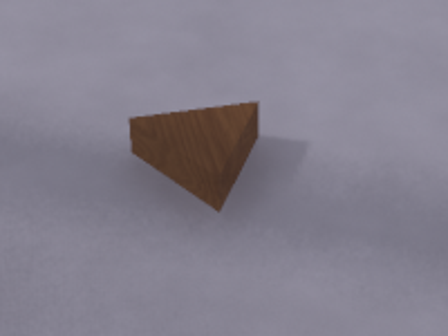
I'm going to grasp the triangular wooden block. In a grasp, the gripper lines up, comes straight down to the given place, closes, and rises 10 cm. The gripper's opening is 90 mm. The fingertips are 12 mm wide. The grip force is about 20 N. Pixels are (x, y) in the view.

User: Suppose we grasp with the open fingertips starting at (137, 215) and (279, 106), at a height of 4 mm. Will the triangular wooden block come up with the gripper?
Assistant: Yes.
